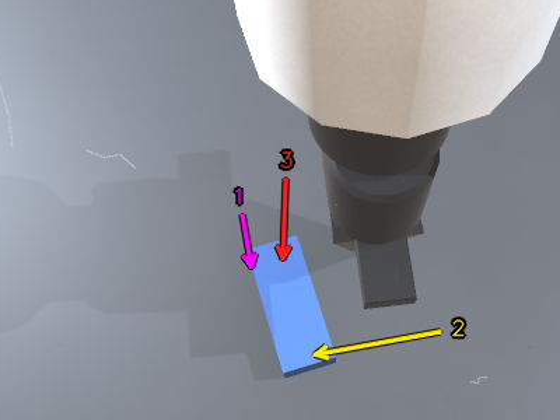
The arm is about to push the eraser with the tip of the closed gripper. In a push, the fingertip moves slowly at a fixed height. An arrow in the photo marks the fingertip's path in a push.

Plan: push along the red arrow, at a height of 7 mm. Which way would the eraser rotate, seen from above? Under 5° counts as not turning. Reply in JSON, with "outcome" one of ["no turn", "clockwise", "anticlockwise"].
{"outcome": "no turn"}
